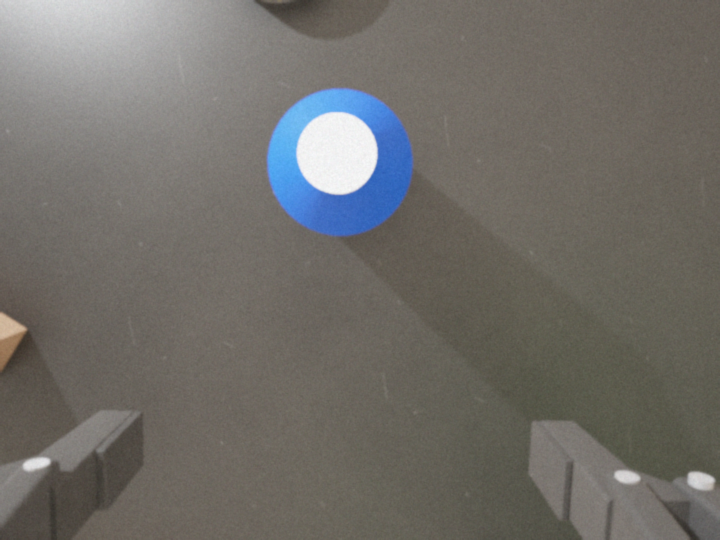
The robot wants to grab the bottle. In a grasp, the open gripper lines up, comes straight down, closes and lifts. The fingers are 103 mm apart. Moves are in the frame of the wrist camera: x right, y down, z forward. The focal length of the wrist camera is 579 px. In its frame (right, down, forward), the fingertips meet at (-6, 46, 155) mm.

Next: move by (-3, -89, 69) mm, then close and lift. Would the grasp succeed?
Yes.

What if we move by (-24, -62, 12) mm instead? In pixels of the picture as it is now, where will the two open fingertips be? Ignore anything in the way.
(76, 208) and (435, 219)

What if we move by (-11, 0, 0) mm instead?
(102, 438) and (489, 446)

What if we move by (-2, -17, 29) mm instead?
(171, 356) and (497, 364)
